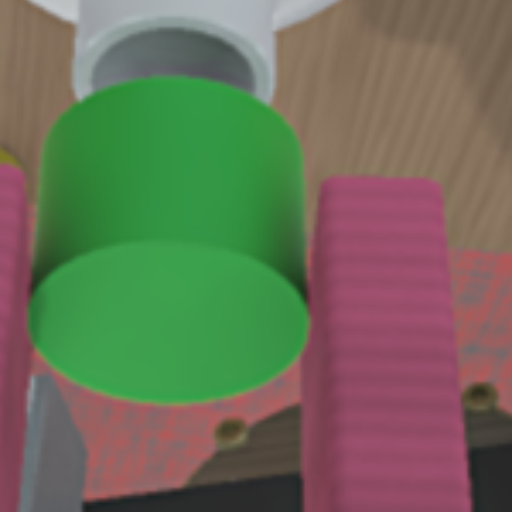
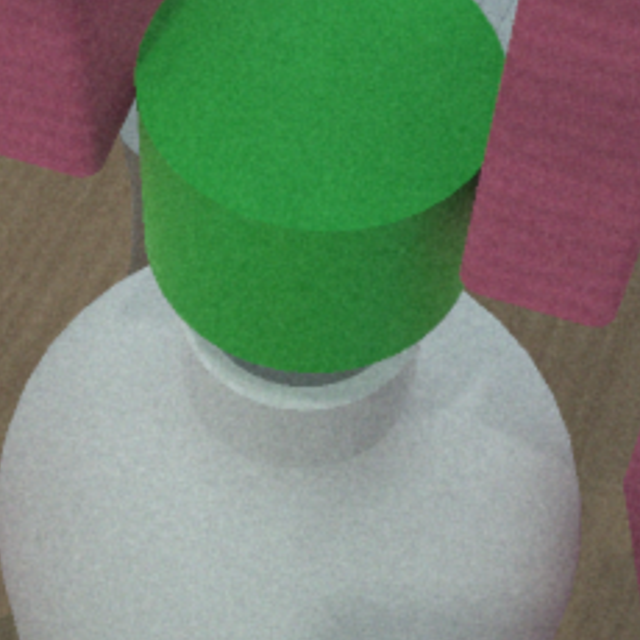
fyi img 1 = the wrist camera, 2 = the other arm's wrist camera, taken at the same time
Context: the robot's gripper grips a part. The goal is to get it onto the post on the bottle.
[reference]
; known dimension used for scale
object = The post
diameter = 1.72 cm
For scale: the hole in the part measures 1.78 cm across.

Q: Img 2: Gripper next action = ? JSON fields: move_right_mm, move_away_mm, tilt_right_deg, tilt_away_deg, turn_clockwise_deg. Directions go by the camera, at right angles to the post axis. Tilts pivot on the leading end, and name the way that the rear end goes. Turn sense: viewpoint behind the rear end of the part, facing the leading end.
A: {"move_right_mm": -0.1, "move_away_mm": 0.0, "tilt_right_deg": 0, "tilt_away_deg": 0, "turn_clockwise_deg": 0}
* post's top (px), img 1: [173, 84]
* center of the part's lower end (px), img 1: [172, 162]
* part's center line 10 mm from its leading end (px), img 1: [169, 260]
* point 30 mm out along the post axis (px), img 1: [163, 382]
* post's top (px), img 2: [302, 297]
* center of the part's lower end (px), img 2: [309, 230]
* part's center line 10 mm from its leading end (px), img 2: [316, 139]
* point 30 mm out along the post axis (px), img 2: [324, 16]
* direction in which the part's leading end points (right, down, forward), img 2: [0.00, 0.55, 0.83]
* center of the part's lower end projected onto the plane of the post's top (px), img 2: [304, 298]
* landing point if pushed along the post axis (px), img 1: [174, 85]
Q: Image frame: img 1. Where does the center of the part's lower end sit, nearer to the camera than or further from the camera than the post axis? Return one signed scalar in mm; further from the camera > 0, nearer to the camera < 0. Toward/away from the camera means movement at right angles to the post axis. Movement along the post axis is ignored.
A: 0.0
